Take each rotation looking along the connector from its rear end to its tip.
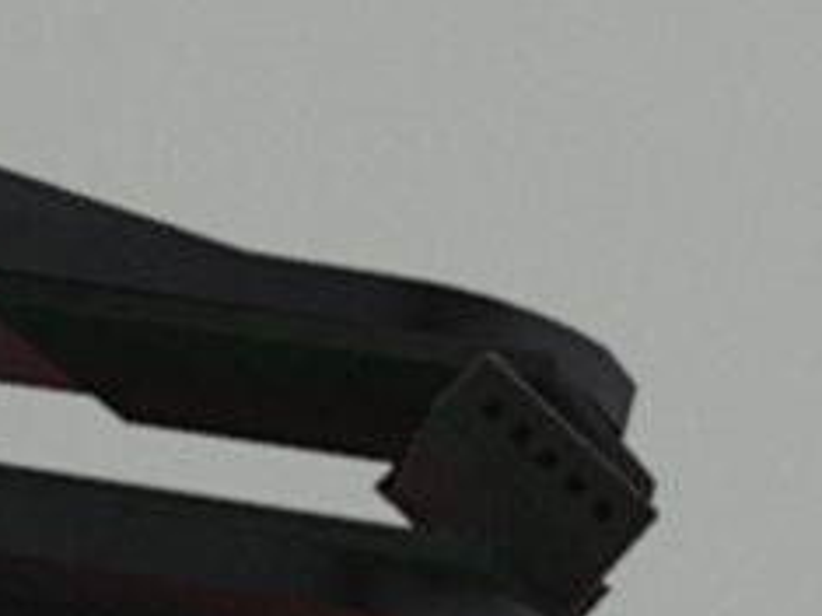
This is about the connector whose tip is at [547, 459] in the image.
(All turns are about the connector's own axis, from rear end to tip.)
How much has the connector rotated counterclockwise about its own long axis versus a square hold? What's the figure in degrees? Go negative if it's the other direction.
28
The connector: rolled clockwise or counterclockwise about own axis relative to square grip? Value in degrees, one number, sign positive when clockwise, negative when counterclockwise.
-28
